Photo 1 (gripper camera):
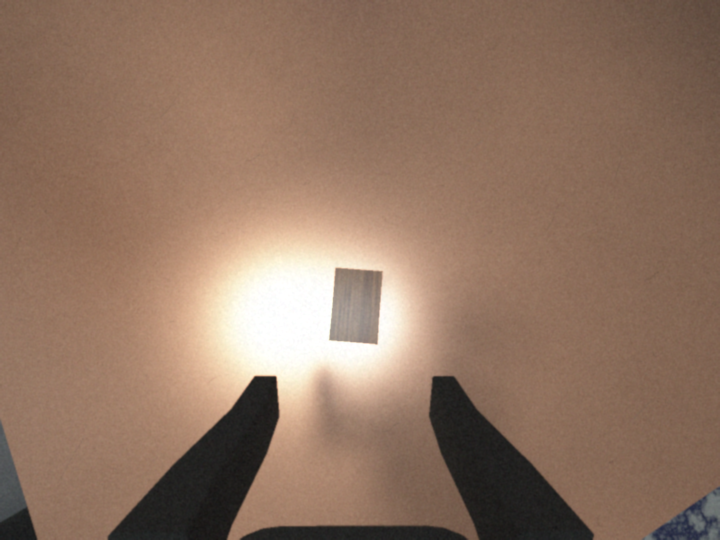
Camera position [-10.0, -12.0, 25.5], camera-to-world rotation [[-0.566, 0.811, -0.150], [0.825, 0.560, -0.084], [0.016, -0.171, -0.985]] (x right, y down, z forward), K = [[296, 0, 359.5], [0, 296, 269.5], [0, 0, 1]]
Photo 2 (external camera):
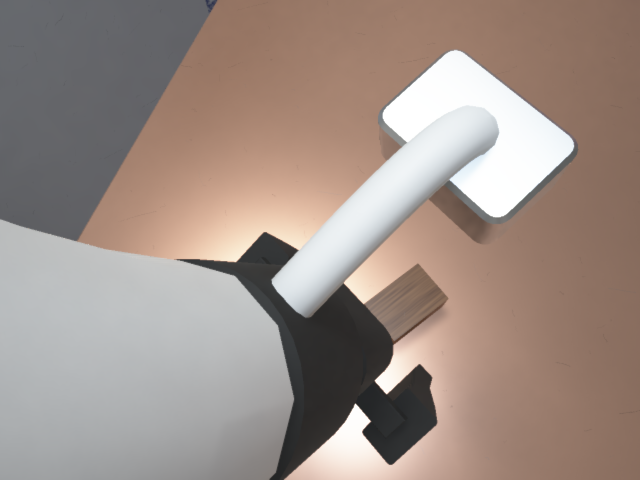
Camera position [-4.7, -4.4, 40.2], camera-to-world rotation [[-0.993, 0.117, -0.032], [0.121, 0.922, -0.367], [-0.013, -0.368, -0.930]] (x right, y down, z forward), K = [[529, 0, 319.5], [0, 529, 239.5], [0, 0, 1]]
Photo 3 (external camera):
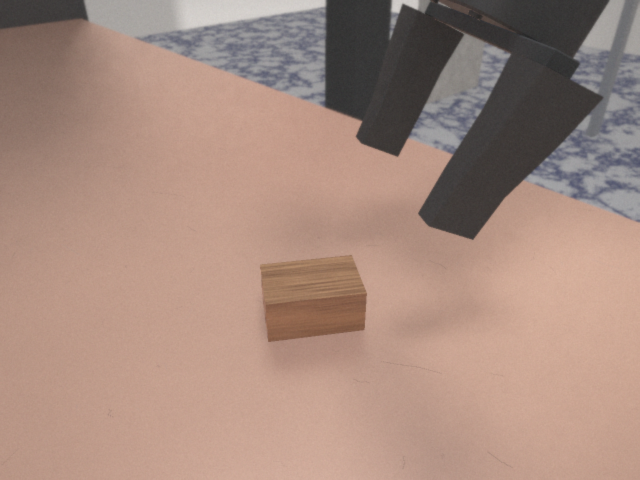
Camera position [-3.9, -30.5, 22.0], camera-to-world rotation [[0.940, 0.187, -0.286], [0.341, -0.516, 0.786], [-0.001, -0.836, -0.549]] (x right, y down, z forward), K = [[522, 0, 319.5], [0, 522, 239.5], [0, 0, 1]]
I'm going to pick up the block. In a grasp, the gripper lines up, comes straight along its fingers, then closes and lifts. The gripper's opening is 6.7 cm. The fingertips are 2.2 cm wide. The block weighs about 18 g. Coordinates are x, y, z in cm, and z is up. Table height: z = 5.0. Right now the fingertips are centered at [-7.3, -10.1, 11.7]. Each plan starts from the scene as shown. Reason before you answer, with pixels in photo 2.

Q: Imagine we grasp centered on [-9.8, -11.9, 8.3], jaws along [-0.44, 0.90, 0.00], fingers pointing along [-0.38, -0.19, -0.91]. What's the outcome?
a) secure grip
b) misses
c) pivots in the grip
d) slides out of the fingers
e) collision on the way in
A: Open fingertips: [362, 264] and [427, 353]
Their height above the table: 3.3 cm
Way in: clear.
Between the pads: nothing. They close 0.7 cm short of it.
Answer: b

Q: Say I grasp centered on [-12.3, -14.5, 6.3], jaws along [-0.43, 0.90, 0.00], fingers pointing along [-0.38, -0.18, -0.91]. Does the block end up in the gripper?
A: Open fingertips: [391, 234] and [451, 315]
Their height above the table: 1.3 cm
Way in: clear.
The fingers overlap it by 1.5 cm from their tips.
Width at the pads: 3.2 cm
Once gripped, the pads press on it about 5° from head-on.
Weight: about 18 g
Center of mass: [404, 305]
The pads can hold that.
Answer: Yes.

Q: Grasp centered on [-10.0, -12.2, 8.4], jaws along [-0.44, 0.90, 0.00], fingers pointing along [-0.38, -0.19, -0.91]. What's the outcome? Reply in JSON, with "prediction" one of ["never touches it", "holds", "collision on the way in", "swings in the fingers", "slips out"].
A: Open fingertips: [364, 260] and [429, 348]
Their height above the table: 3.4 cm
Way in: clear.
Between the pads: nothing. They close 0.8 cm short of it.
Answer: {"prediction": "never touches it"}
